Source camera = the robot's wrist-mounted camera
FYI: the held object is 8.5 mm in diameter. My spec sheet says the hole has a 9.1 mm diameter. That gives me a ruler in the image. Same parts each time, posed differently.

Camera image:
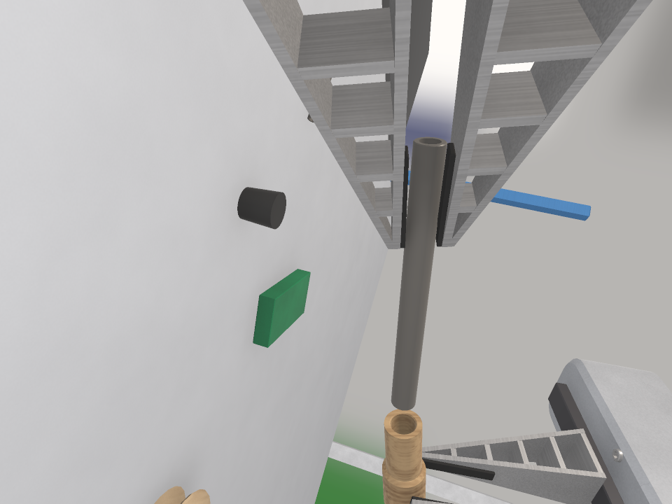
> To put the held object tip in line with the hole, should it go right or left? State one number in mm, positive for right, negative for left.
-0.2
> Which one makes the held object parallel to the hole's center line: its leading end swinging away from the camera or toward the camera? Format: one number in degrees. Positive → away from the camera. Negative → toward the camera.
-1.1
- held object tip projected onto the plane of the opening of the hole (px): (403, 423)
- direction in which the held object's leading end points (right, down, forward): [0.00, 0.87, 0.48]

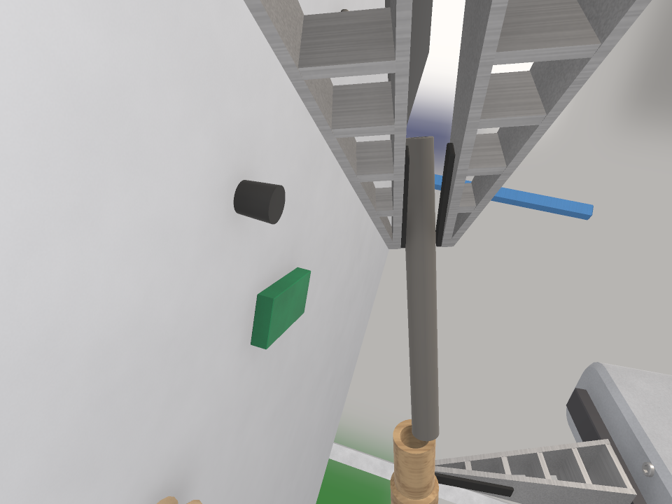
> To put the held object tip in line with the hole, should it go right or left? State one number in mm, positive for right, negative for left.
-3.5
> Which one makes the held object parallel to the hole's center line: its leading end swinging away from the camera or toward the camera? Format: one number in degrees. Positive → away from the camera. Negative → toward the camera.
11.8
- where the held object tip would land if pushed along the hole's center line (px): (425, 438)
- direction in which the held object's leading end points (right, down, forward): [0.08, 0.96, 0.26]

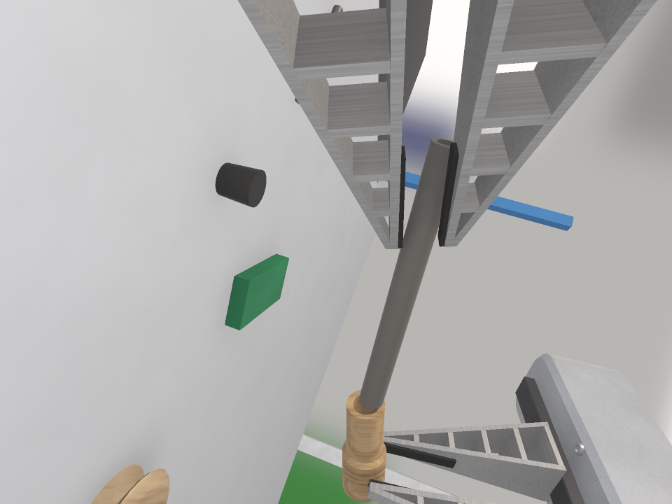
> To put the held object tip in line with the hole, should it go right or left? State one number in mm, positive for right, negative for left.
-1.9
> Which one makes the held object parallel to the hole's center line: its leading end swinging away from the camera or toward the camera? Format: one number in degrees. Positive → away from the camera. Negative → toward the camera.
-0.2
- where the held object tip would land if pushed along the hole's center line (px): (371, 404)
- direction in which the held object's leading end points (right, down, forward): [-0.17, 0.86, 0.48]

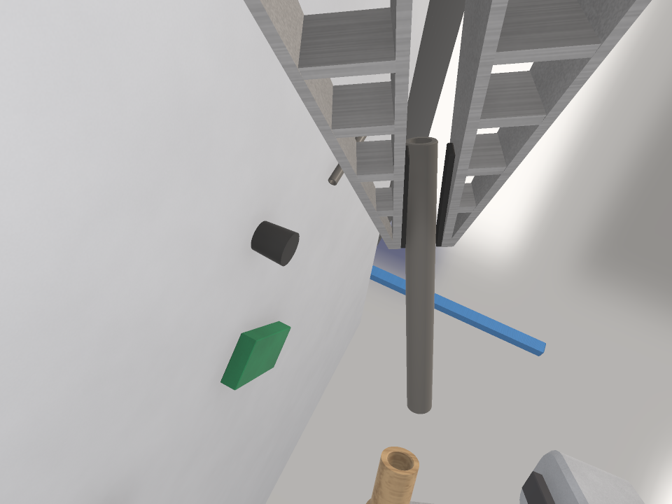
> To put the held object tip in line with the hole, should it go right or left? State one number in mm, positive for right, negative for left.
-1.8
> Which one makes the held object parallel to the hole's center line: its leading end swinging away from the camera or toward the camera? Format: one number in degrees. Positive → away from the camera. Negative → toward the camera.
-15.2
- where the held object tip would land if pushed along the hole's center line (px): (406, 455)
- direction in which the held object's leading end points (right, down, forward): [0.08, 0.89, 0.46]

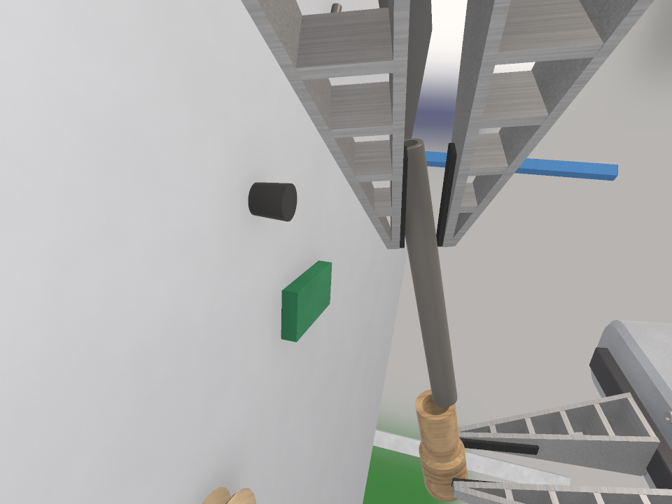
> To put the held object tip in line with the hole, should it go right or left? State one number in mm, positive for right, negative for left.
-3.6
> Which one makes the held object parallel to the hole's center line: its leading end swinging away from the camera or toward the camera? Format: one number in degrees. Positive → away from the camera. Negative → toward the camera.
-0.9
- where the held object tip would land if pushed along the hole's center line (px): (445, 397)
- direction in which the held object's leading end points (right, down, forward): [0.22, 0.85, 0.48]

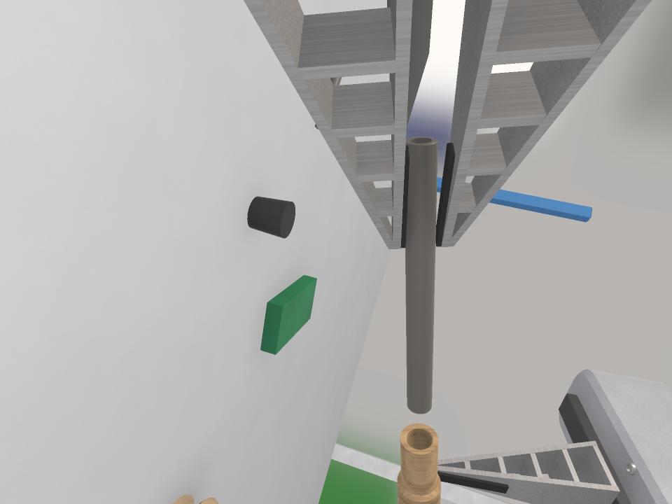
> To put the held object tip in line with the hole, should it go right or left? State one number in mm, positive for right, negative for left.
0.0
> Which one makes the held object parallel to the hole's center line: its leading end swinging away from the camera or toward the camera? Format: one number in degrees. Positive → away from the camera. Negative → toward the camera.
0.0
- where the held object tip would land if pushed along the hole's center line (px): (419, 438)
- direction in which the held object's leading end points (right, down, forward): [0.08, 0.89, 0.46]

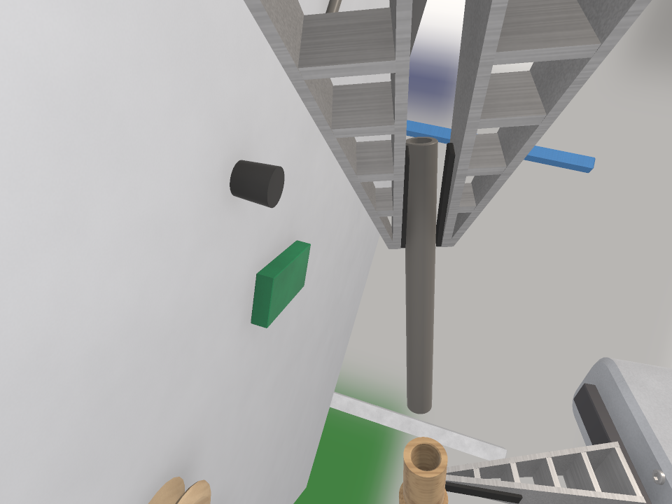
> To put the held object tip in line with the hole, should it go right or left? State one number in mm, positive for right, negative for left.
2.6
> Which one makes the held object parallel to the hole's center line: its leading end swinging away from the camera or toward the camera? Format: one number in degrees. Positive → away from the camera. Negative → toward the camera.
6.2
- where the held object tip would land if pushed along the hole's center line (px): (419, 407)
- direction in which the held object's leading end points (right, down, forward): [0.08, 0.89, 0.46]

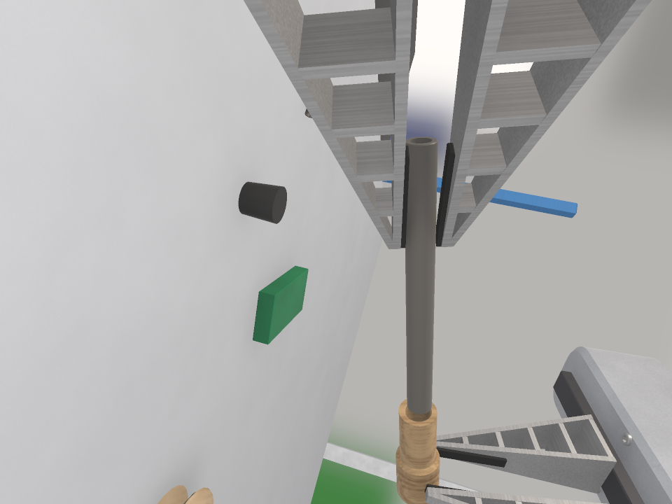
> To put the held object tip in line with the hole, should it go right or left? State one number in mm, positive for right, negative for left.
-0.5
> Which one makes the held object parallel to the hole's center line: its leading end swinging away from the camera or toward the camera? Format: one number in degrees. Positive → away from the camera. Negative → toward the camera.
0.0
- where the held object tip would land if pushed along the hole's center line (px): (419, 418)
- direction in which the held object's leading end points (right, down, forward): [0.08, 0.89, 0.46]
